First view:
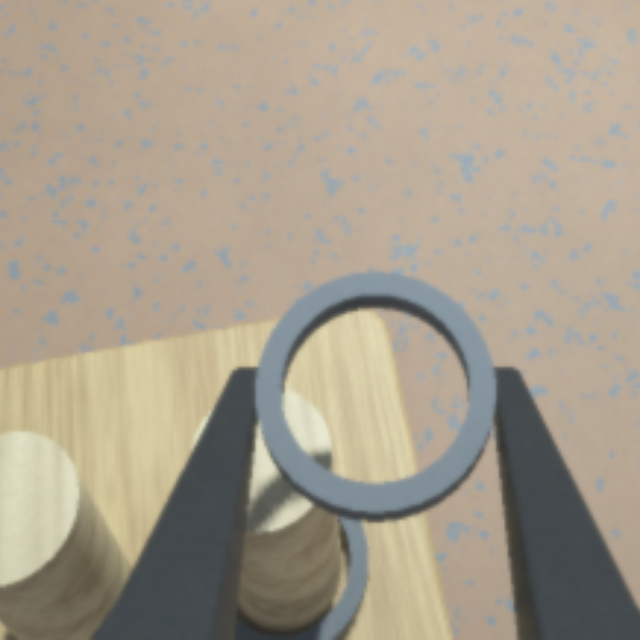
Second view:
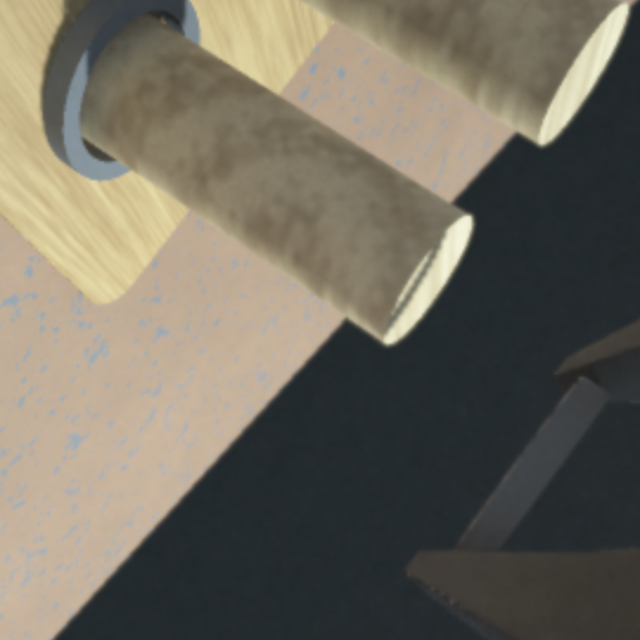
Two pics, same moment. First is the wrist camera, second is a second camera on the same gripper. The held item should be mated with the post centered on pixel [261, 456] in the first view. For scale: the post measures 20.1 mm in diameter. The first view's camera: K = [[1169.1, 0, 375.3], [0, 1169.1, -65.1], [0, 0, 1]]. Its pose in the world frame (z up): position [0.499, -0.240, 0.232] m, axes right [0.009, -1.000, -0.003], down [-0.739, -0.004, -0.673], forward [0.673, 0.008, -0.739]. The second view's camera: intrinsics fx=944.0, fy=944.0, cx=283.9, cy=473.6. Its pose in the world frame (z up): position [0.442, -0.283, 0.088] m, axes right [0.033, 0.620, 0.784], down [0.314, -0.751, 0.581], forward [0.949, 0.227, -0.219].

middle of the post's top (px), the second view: [428, 281]
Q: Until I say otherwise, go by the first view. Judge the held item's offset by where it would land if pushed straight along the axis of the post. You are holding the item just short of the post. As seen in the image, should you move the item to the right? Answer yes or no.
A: No
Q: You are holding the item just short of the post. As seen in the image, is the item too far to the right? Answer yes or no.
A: Yes
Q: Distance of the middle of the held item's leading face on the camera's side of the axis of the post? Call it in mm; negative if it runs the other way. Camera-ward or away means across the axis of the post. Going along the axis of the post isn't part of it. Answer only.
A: 3
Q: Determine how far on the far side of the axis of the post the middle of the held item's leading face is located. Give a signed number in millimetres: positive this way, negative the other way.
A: -3
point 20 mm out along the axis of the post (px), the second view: [553, 363]
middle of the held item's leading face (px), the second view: [510, 474]
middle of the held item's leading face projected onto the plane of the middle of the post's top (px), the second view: [356, 367]
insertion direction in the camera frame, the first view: [0.00, 0.67, 0.74]
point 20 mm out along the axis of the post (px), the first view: [249, 402]
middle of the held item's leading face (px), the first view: [375, 396]
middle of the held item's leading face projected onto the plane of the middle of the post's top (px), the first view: [376, 461]
